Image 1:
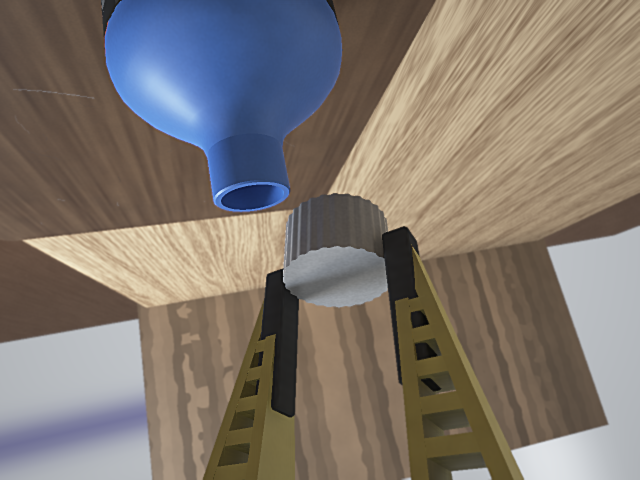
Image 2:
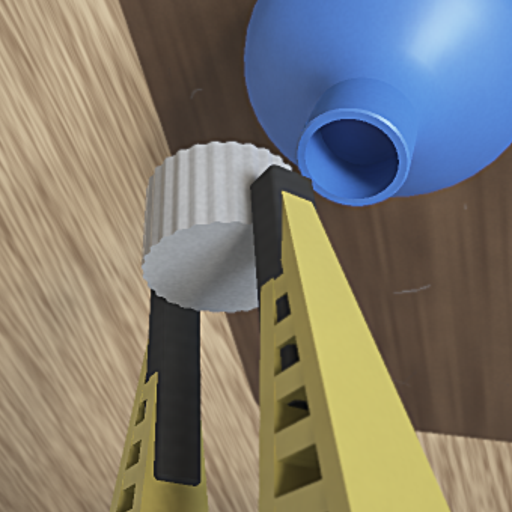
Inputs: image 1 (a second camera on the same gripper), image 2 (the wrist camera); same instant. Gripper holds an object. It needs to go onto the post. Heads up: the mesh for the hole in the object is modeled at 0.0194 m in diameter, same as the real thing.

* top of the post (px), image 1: [252, 197]
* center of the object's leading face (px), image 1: [336, 228]
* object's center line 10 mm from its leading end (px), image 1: [337, 261]
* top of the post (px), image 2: [350, 160]
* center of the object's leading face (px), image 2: [222, 194]
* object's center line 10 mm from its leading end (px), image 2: [223, 244]
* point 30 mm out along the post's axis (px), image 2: [308, 278]
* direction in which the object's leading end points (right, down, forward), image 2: [0.00, -0.78, 0.62]
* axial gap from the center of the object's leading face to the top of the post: 10.0 mm
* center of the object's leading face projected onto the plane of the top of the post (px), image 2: [240, 163]
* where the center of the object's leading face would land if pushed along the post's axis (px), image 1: [328, 191]
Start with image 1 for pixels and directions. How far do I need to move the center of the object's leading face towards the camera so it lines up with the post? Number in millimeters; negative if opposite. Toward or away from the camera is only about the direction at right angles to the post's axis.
5.0
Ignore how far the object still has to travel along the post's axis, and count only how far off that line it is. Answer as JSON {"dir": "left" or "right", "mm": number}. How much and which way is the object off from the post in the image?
{"dir": "right", "mm": 18.6}
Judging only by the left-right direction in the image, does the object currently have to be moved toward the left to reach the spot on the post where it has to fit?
Yes
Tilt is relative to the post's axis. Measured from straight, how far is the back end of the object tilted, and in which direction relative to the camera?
23°, toward the camera
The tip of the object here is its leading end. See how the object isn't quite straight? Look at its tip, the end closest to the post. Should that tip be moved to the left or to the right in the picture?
Left
